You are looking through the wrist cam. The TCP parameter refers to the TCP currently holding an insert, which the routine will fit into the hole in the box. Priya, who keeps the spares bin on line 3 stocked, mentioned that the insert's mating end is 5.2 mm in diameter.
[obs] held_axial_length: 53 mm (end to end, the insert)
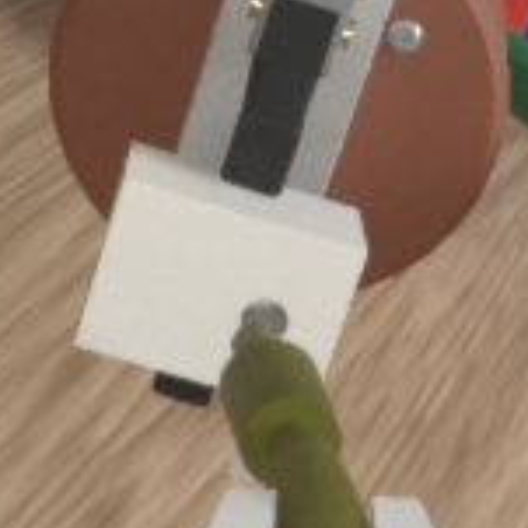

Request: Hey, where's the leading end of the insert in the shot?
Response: [253, 342]
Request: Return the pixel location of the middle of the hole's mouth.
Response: [264, 321]
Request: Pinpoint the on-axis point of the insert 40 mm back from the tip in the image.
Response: [316, 512]
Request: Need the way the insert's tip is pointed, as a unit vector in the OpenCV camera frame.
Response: [-0.19, -0.28, 0.94]
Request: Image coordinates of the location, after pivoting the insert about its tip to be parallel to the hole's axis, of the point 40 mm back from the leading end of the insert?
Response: [259, 507]
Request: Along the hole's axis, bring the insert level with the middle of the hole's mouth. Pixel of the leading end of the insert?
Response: [252, 318]
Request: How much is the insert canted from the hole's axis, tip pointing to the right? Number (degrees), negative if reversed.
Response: -7
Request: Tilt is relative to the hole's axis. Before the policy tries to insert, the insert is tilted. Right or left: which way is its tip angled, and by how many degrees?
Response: Left, 7 degrees
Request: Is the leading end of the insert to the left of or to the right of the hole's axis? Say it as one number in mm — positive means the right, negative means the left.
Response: -1.4
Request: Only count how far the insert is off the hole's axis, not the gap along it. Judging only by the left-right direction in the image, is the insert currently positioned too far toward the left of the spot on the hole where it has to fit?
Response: Yes
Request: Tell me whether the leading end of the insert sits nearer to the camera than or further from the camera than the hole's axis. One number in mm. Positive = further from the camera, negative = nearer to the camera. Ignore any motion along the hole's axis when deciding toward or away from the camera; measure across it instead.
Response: -0.4
